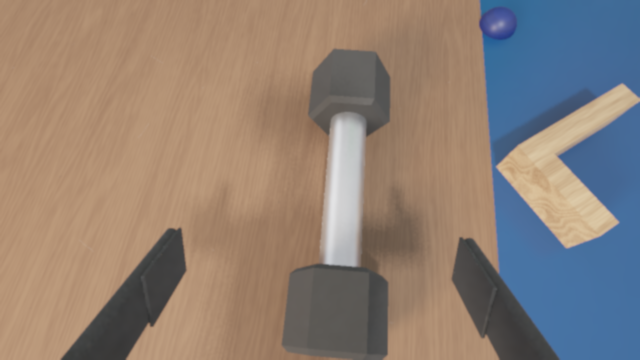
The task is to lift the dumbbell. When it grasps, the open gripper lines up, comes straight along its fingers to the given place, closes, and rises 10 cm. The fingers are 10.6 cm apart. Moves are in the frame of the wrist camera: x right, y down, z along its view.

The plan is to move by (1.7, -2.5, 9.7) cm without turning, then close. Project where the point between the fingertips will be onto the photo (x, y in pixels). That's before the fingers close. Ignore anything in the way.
(346, 186)

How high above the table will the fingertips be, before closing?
1.4 cm

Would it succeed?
Yes.

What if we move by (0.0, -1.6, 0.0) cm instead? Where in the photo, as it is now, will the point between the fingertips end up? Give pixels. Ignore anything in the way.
(318, 211)

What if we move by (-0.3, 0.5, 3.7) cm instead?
(312, 248)
